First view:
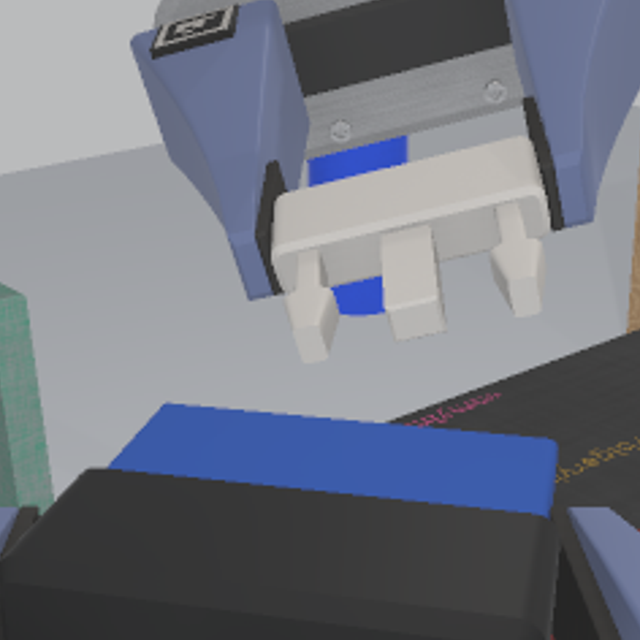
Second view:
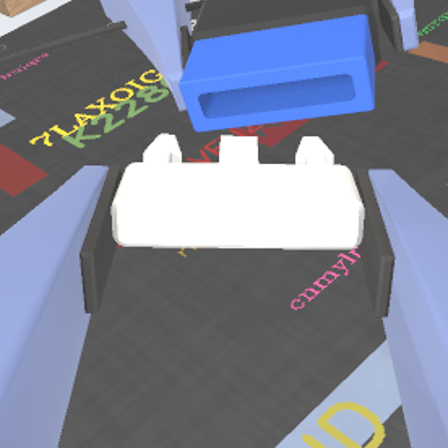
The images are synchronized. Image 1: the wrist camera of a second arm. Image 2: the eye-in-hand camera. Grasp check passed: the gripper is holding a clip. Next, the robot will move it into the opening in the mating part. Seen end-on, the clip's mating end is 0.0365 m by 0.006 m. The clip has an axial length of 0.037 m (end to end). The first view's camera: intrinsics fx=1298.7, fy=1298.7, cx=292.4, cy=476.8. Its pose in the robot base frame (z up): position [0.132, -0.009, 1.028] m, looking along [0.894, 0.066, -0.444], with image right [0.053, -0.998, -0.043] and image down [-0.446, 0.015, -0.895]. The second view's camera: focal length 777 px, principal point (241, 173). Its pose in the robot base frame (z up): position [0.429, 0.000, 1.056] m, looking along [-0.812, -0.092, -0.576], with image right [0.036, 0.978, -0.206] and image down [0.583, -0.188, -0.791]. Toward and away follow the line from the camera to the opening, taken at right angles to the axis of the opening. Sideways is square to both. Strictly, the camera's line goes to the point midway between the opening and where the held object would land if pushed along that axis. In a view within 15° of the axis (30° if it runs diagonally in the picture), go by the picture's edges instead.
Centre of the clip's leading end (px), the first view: (416, 321)
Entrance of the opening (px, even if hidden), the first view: (351, 480)
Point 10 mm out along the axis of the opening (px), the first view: (368, 446)
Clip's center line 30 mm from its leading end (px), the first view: (406, 209)
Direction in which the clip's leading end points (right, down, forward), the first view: [-0.02, 0.66, -0.75]
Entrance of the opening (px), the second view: (275, 97)
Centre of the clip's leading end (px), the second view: (238, 149)
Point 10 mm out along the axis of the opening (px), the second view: (270, 121)
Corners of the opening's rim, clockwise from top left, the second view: (196, 94), (351, 72), (356, 100), (204, 119)
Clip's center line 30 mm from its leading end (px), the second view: (238, 208)
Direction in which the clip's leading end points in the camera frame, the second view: [0.00, -0.36, 0.93]
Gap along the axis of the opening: 32.0 mm
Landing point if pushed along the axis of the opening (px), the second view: (258, 66)
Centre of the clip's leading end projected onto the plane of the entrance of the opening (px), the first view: (371, 408)
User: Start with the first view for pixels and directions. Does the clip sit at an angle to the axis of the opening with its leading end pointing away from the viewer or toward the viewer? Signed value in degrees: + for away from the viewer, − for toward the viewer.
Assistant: 10
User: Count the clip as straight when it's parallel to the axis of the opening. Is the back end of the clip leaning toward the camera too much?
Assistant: Yes
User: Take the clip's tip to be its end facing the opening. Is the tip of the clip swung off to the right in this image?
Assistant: Yes.
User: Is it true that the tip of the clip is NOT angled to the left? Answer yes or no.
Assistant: yes
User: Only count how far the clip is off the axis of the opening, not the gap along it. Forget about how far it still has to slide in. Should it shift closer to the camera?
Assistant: No
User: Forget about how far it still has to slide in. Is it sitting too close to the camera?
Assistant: Yes
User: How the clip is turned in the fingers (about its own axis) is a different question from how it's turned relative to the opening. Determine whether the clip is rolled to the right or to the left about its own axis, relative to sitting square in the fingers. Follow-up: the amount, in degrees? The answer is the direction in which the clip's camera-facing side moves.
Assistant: 0°
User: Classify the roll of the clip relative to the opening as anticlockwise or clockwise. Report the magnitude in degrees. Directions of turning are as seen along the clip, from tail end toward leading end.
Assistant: Clockwise, 14°
